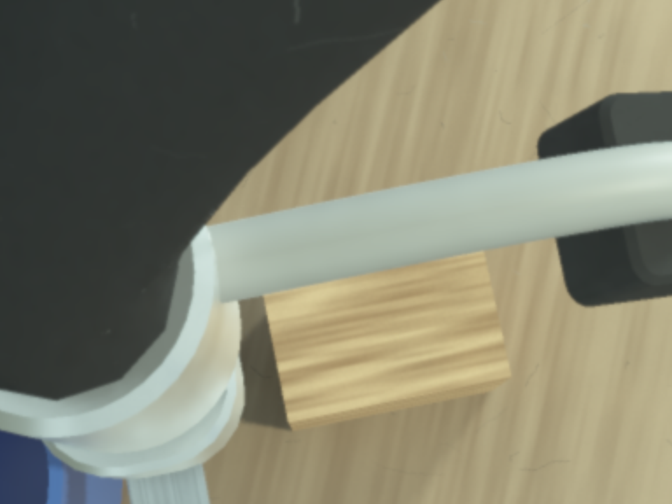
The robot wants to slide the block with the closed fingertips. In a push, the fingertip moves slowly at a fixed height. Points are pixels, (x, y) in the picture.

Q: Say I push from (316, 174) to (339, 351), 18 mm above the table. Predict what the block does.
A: It slides, and turns counterclockwise by about 30° (seen from above).
